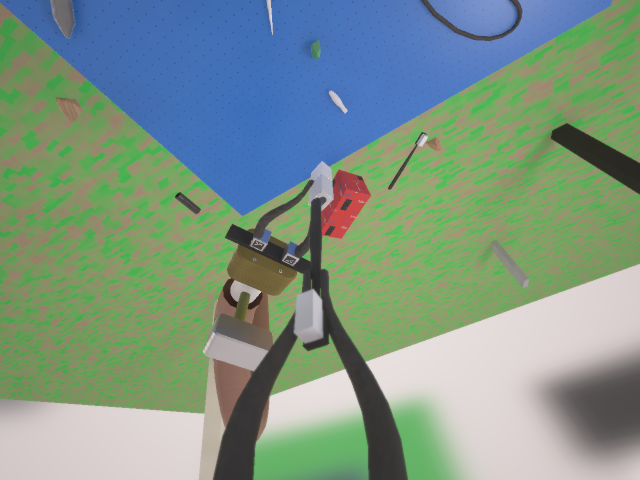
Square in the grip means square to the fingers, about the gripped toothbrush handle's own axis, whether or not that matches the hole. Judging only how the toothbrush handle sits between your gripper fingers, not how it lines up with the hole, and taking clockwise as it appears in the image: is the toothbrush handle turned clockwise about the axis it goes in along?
No

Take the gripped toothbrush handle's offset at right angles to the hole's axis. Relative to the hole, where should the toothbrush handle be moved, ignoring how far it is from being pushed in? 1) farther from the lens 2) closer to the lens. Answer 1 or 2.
1

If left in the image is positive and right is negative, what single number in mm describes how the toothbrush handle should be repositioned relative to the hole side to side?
-4 mm

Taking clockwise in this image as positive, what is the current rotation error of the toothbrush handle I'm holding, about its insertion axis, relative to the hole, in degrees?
+21°

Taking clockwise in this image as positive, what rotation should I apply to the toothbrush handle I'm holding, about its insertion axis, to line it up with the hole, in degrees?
-21°

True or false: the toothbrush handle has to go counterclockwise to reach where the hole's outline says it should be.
True.
